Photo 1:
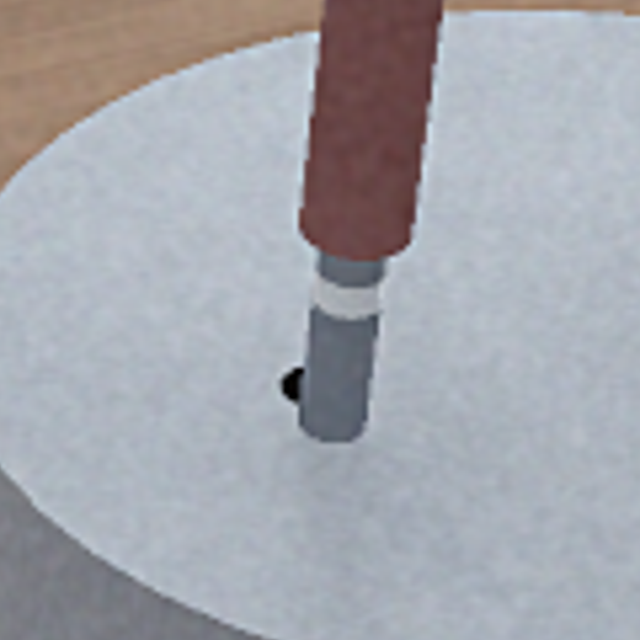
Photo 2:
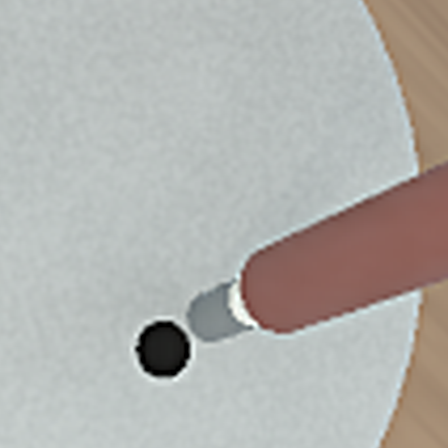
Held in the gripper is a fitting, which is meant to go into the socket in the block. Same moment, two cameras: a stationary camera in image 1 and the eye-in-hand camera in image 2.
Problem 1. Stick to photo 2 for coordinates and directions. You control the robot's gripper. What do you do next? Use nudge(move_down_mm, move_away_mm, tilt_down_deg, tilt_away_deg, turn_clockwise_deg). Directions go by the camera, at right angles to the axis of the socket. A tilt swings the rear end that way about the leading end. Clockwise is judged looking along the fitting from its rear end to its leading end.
nudge(1.9, -4.2, 5, 0, 0)
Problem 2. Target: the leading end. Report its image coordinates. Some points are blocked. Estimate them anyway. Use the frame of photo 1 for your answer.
(331, 424)
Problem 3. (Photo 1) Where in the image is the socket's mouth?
(317, 386)
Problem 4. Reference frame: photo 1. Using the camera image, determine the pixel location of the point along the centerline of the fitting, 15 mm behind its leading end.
(357, 213)
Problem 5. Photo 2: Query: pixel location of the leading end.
(209, 317)
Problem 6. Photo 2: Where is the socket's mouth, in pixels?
(163, 349)
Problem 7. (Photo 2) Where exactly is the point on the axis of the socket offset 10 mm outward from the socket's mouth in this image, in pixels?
(212, 342)
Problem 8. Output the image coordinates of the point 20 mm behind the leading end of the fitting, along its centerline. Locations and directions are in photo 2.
(316, 274)
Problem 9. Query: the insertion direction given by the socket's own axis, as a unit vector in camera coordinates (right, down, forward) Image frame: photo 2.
[-0.48, 0.20, 0.85]
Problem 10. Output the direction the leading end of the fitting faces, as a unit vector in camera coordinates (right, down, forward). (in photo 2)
[-0.47, 0.28, 0.84]
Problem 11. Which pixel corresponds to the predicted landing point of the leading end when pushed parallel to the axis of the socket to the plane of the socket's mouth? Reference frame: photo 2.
(208, 318)
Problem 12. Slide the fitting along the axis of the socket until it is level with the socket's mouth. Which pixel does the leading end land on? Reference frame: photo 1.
(331, 428)
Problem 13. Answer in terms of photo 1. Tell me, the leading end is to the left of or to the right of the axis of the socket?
right
